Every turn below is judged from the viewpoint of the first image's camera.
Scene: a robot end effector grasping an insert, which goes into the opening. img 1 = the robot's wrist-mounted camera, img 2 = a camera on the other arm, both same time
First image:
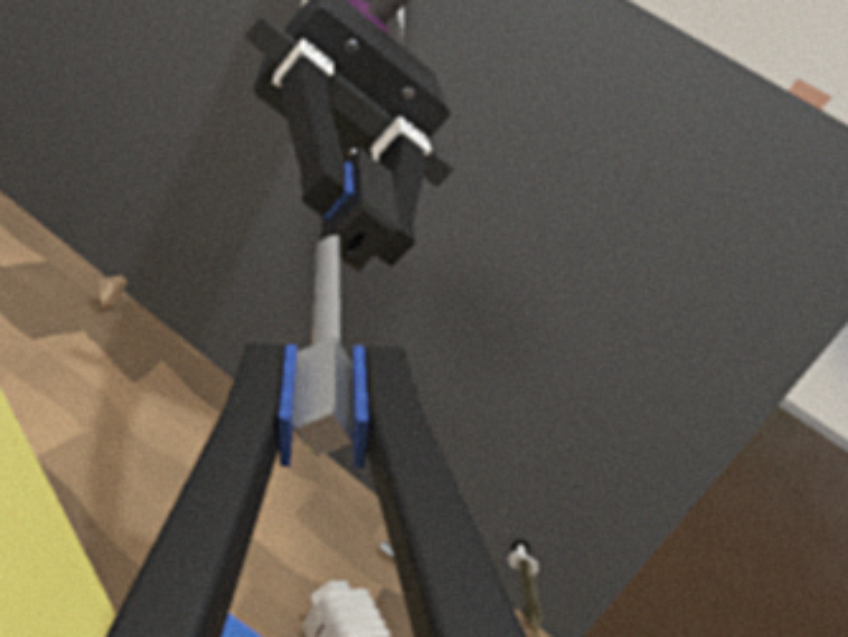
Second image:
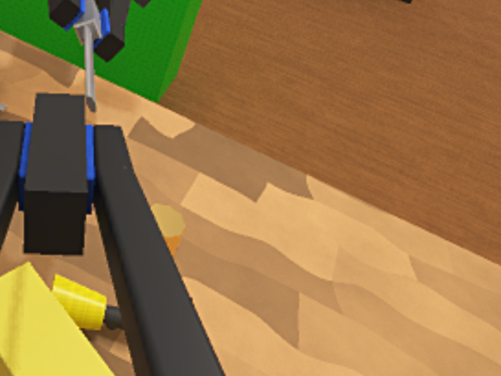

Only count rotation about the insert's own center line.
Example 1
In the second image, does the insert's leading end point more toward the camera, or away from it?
toward

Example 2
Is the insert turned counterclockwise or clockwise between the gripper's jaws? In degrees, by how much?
counterclockwise, 29°

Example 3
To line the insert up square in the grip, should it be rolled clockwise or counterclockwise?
clockwise
